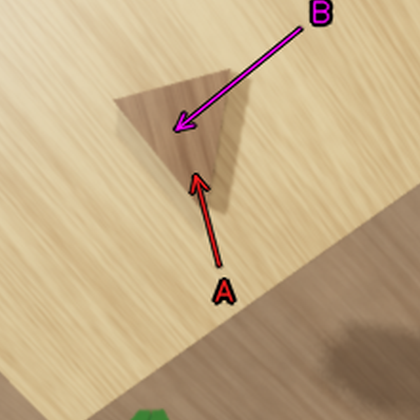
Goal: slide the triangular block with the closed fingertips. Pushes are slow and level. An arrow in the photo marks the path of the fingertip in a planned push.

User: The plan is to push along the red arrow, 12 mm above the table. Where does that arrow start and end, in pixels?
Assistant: From (219, 265) to (195, 176)

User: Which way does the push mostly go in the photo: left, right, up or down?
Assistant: up

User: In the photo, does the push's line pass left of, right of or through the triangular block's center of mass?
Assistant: Through it

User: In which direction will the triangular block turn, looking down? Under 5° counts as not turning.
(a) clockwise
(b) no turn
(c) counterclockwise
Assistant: b
